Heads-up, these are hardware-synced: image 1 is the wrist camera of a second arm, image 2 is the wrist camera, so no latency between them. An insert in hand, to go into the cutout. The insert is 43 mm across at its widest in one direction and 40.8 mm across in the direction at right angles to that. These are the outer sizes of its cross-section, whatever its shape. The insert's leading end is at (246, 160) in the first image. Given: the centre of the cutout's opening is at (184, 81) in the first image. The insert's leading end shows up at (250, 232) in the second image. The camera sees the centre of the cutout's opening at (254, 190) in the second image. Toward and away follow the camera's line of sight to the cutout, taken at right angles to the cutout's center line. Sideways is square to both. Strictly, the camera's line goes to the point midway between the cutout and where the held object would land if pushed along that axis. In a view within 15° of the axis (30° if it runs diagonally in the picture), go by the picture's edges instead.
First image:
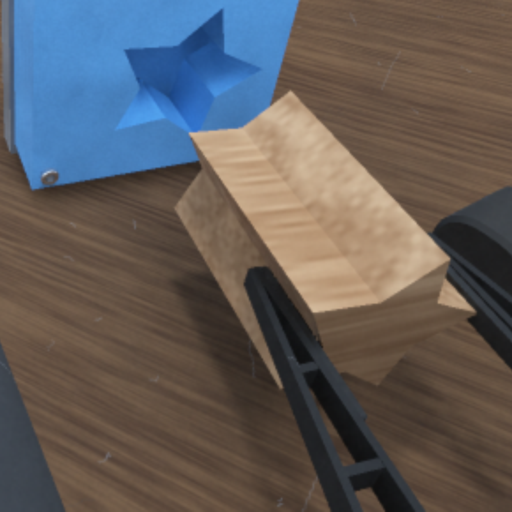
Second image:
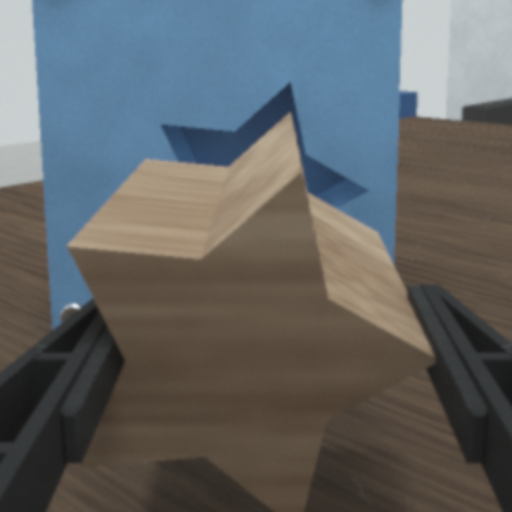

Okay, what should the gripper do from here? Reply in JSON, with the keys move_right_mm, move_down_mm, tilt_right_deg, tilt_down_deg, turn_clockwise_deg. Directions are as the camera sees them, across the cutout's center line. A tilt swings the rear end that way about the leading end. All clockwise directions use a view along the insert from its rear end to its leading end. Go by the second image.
{"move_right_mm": -0.2, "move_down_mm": 0.7, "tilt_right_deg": 0, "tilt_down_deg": 0, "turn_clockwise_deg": 0}

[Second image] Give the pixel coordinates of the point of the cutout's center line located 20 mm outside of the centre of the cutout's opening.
(252, 212)

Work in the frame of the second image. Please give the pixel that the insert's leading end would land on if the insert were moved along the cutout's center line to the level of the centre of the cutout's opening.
(255, 187)

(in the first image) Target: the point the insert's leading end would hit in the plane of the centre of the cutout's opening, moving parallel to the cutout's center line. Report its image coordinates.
(185, 79)
